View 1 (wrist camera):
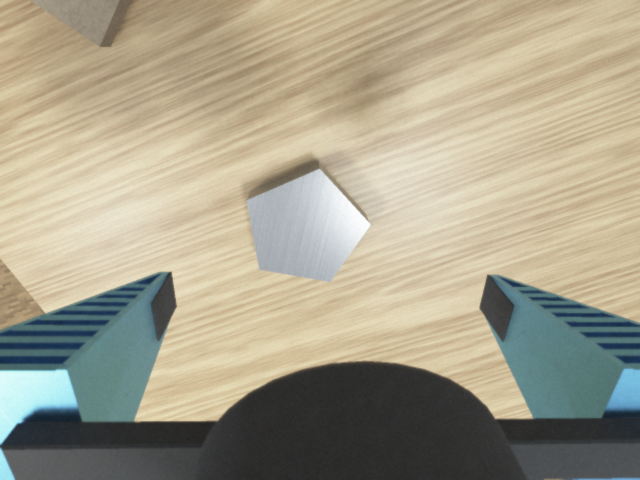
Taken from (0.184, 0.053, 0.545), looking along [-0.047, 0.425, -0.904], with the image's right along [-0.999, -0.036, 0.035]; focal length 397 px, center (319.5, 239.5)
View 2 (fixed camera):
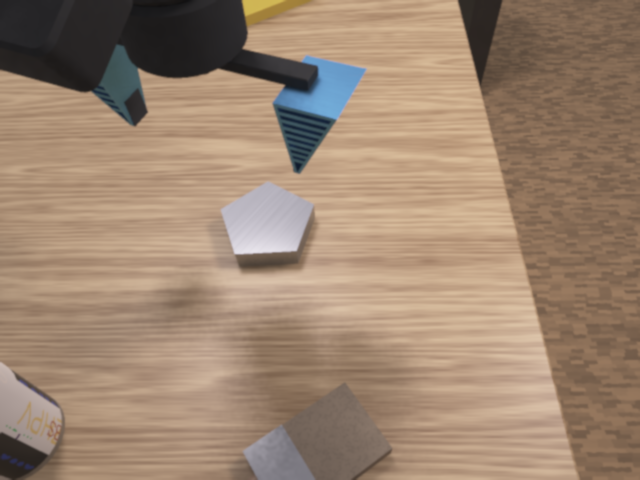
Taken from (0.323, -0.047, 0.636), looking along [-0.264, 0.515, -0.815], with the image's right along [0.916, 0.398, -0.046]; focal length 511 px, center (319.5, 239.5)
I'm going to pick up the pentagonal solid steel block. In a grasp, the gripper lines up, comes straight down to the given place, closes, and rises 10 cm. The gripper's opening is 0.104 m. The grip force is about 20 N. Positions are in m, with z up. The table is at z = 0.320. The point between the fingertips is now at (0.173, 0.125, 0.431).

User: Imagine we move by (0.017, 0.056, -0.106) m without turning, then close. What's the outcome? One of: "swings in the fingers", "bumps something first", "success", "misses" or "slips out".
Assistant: slips out

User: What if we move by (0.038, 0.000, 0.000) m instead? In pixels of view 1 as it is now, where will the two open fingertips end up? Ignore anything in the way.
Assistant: (55, 287) and (372, 290)

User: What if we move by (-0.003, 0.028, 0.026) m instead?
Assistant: (170, 414) and (507, 412)

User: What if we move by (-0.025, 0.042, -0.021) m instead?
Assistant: (259, 347) and (497, 347)

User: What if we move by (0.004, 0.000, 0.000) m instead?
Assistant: (160, 288) and (470, 290)

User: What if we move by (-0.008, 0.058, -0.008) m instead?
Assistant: (217, 398) and (464, 397)

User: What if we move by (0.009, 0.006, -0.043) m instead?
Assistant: (184, 247) and (420, 250)

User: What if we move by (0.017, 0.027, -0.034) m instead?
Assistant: (164, 299) and (401, 300)
